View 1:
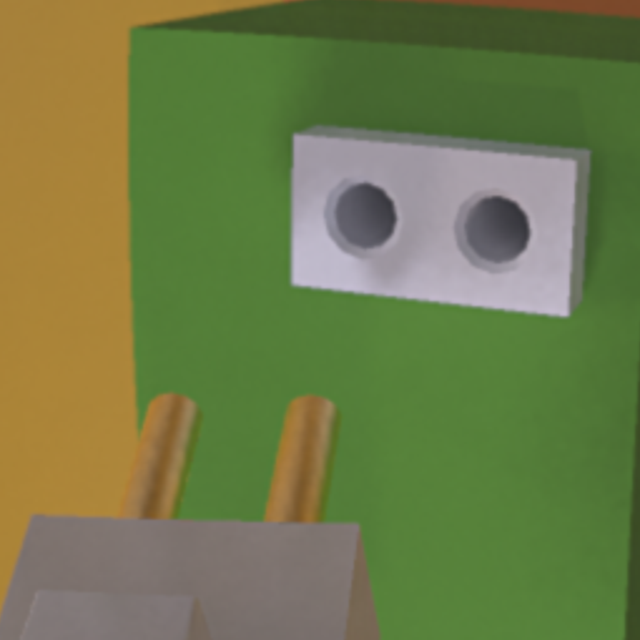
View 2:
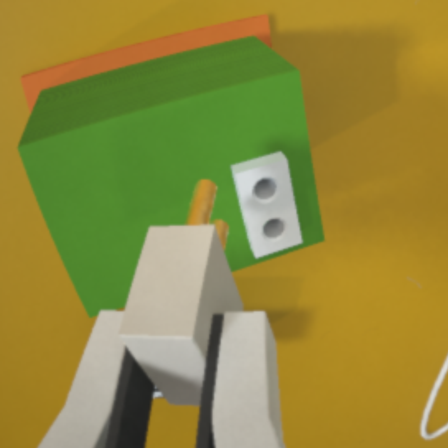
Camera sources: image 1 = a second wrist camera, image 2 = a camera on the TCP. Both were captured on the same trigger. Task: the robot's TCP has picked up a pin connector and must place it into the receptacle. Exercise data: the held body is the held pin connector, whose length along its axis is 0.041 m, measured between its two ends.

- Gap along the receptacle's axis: 11.6 mm
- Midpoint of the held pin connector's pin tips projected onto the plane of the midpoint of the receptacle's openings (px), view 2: (203, 185)
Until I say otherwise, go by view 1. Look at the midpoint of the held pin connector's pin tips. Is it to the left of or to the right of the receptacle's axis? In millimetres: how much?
Left, 13.5 mm
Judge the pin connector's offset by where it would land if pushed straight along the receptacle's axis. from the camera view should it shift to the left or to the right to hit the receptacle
to the right
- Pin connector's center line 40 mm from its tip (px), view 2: (180, 369)
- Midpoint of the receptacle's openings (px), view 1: (427, 224)
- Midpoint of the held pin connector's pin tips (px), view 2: (212, 207)
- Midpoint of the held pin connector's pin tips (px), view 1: (244, 415)
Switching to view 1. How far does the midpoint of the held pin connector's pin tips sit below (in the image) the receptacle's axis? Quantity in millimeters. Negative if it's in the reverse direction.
13.7
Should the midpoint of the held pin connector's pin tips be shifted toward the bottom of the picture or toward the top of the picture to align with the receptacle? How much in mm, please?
Up, 13.7 mm
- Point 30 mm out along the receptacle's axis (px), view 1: (283, 319)
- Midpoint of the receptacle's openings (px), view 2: (270, 210)
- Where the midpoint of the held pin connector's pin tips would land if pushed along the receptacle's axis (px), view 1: (298, 372)
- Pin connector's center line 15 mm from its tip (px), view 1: (212, 554)
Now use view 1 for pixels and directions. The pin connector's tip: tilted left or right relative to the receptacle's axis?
Left
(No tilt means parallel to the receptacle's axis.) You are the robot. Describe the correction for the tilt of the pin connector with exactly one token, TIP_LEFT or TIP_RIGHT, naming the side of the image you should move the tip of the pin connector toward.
TIP_RIGHT
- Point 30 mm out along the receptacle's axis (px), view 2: (311, 275)
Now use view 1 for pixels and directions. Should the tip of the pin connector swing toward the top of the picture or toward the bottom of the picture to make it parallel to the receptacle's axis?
Down
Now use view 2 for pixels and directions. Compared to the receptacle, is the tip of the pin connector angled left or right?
Right.
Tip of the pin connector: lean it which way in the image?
Left
